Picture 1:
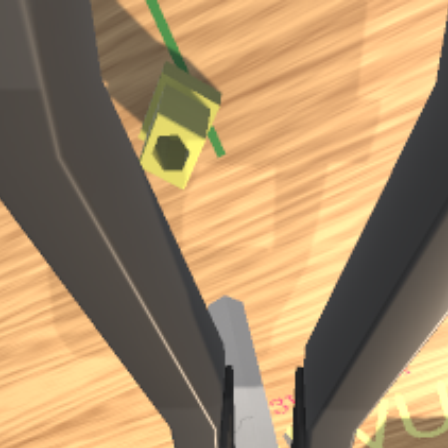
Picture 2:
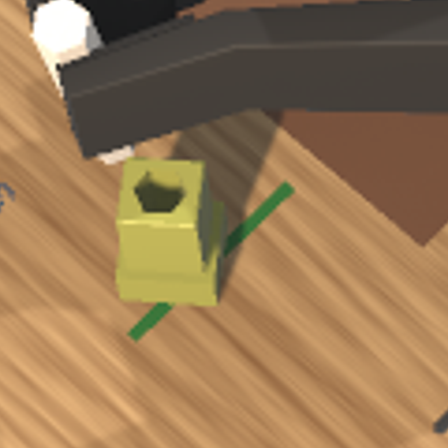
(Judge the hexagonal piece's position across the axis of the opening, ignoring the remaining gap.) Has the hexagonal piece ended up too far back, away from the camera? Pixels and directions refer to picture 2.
No
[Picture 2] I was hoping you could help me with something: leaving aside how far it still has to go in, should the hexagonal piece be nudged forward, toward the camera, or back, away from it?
back
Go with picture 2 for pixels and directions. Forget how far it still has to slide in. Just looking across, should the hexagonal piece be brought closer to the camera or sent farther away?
farther away
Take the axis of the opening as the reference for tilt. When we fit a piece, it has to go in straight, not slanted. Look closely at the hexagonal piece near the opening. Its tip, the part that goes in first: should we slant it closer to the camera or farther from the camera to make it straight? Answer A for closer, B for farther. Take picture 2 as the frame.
A
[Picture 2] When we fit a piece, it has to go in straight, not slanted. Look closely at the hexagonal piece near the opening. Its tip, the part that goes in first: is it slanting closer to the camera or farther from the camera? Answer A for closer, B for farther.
B
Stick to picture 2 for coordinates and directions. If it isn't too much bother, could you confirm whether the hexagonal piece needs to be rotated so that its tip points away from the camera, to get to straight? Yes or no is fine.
No
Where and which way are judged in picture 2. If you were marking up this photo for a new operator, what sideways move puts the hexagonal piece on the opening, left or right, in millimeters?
Right, 6.3 mm
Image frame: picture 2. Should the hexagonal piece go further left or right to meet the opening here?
right
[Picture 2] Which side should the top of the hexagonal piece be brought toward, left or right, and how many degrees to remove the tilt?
Right, 3°
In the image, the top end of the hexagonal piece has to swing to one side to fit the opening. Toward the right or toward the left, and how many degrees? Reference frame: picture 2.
Toward the right, 3°
